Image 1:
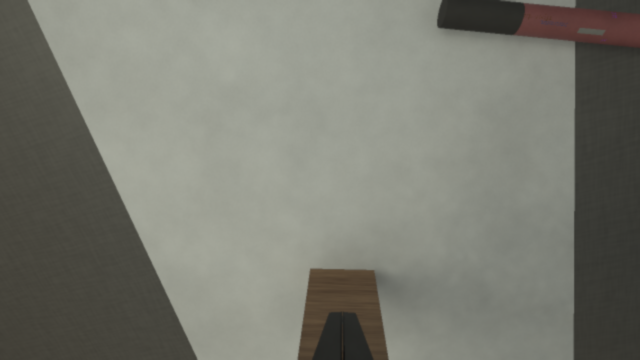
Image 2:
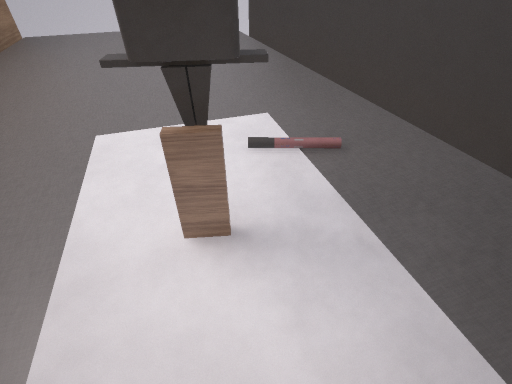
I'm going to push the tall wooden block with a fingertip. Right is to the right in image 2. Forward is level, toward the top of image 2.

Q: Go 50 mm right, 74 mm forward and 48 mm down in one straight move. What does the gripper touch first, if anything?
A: Nothing
